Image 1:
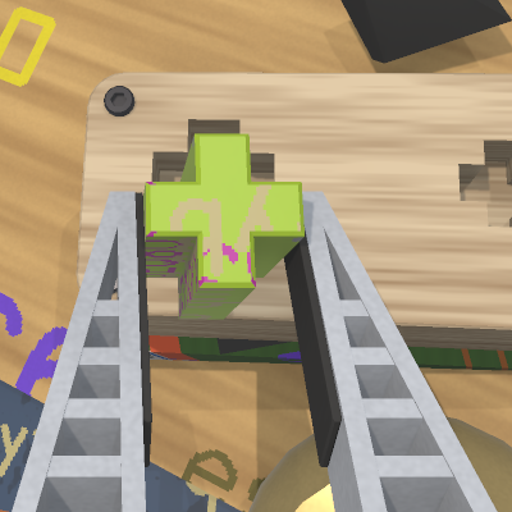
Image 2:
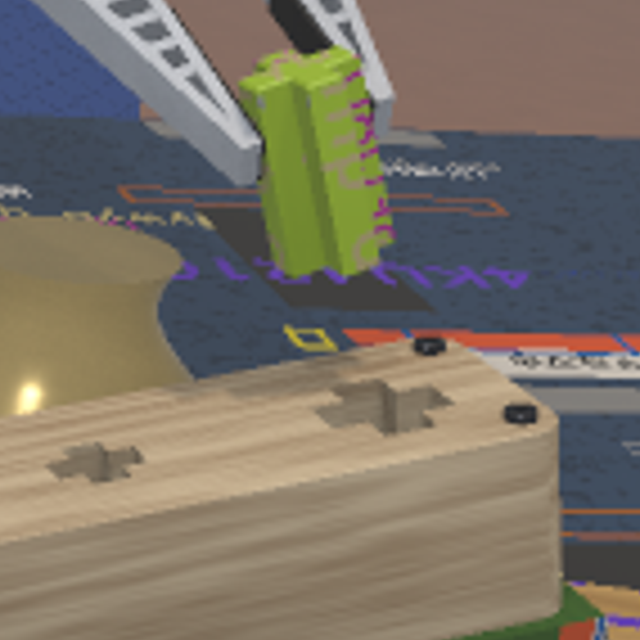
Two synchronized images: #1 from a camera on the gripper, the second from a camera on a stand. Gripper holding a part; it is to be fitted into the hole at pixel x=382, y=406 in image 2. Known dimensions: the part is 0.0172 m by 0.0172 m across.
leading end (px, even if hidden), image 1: (199, 256)
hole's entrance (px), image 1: (212, 177)
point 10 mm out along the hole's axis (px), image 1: (209, 160)
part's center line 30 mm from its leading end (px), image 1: (224, 209)
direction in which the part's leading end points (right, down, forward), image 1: [0.00, 0.29, 0.96]
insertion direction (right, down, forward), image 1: [0.15, 0.30, 0.94]
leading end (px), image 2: (335, 256)
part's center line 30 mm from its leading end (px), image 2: (299, 72)
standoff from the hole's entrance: 18 mm
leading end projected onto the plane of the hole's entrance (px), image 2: (340, 368)
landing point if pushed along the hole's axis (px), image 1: (205, 277)
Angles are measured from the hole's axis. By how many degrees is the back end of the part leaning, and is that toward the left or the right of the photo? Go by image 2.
8°, toward the left.
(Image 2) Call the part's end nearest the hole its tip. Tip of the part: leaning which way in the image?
Right
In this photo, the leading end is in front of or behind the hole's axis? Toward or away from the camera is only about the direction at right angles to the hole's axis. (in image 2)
behind
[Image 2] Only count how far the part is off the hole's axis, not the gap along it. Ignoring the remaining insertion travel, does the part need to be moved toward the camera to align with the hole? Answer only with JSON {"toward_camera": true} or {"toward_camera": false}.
{"toward_camera": true}
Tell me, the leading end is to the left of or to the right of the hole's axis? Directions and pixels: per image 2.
left
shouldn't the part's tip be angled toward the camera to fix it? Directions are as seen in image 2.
yes
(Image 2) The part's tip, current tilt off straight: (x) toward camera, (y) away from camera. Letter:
y
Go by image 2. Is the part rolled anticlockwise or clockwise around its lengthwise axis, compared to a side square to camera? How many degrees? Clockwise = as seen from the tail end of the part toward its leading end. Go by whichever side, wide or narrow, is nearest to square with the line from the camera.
anticlockwise, 24 degrees
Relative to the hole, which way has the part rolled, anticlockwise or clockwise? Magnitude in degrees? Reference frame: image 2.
anticlockwise, 3 degrees
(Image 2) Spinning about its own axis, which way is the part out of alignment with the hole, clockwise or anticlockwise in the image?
It's out anticlockwise.
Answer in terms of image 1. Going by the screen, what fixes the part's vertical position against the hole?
Bring it higher
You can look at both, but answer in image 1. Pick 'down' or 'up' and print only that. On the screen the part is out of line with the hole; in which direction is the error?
down
